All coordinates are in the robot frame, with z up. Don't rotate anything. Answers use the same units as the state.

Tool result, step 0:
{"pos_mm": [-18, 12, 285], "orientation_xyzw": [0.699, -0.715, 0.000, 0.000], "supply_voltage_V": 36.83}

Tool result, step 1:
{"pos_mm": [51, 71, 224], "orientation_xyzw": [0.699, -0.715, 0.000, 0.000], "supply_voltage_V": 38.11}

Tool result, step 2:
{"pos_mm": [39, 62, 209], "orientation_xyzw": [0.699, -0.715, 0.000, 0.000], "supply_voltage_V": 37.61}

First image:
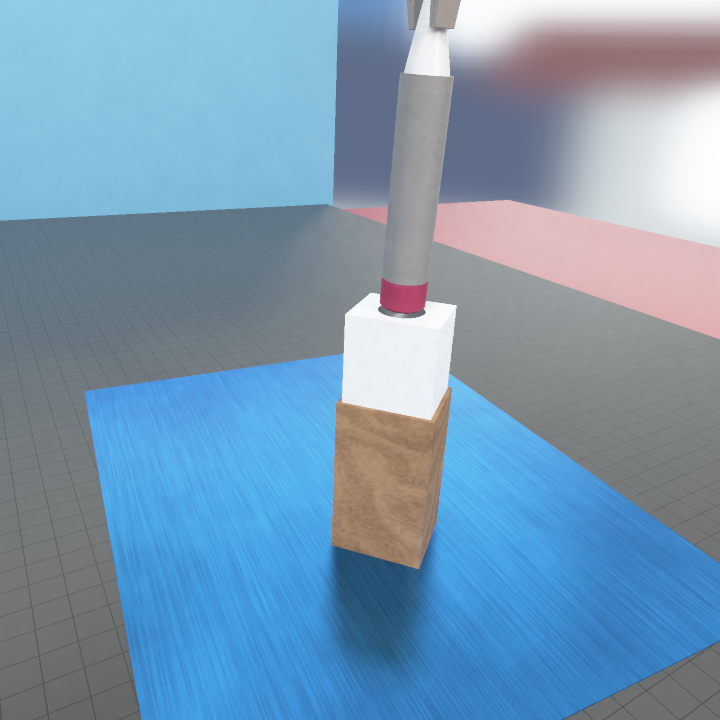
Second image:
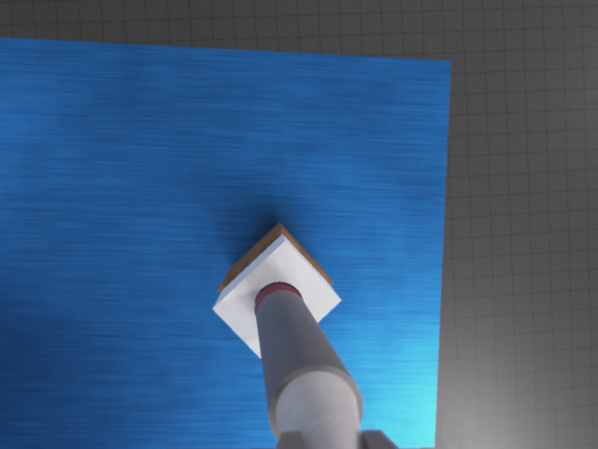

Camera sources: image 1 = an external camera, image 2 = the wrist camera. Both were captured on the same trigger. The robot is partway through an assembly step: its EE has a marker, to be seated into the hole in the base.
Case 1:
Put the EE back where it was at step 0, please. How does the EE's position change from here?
[-57, -50, 76]
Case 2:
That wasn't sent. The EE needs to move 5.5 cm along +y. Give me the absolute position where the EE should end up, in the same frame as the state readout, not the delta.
[39, 117, 209]
